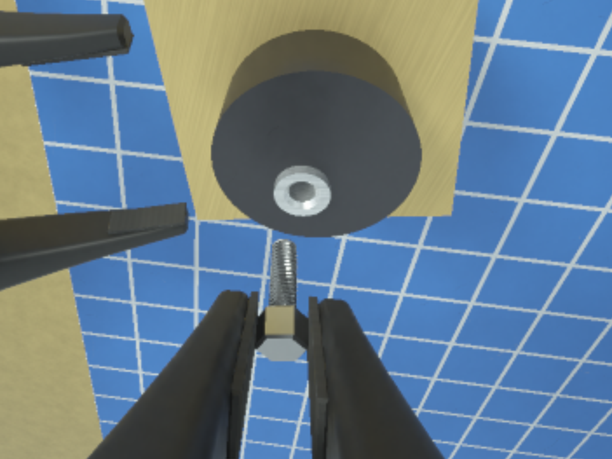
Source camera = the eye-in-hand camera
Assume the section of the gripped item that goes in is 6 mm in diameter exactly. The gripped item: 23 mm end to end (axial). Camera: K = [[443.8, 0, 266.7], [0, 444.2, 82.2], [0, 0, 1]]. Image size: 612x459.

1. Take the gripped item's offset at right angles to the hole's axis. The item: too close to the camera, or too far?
Too far

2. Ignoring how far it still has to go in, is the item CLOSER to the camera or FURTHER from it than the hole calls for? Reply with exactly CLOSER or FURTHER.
FURTHER

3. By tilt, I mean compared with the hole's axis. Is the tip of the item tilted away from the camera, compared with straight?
No

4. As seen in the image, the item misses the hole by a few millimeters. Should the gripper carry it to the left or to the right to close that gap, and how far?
To the right, 3.9 mm

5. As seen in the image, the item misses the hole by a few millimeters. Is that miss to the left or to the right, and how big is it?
To the left, 3.9 mm
